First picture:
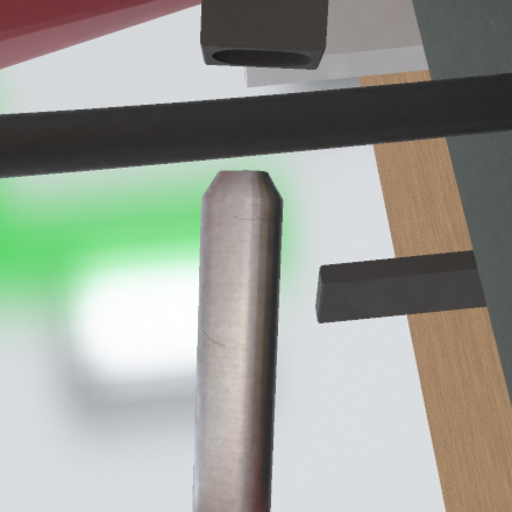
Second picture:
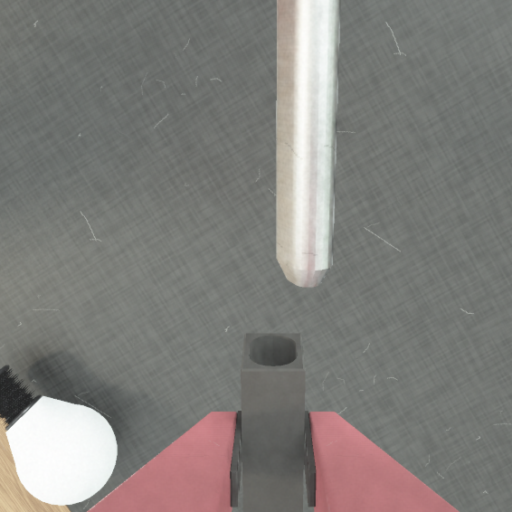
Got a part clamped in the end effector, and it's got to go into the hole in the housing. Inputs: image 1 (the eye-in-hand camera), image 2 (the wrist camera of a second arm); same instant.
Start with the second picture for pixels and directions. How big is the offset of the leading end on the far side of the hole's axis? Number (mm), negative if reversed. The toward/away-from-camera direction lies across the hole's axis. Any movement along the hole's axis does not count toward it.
-2

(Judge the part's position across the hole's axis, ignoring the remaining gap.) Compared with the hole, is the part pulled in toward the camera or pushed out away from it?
Pulled in

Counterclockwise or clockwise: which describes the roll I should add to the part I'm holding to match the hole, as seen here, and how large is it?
Clockwise, 27°.

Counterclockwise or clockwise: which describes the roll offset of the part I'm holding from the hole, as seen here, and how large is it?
Counterclockwise, 27°.

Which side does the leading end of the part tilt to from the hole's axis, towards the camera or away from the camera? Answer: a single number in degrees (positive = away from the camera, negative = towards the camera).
-1

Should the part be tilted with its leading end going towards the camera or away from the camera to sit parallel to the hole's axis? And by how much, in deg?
Away, 1°
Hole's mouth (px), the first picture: [261, 58]
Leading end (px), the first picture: [242, 171]
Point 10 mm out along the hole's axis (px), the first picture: [258, 131]
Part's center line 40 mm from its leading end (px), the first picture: [233, 435]
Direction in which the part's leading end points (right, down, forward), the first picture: [0.03, -0.99, -0.12]
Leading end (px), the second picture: [303, 280]
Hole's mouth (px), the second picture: [273, 349]
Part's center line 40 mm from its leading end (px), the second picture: [307, 55]
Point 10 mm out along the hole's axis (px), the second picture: [273, 302]
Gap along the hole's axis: 15 mm
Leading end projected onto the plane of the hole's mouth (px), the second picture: [302, 354]
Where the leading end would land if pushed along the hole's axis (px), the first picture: [247, 67]
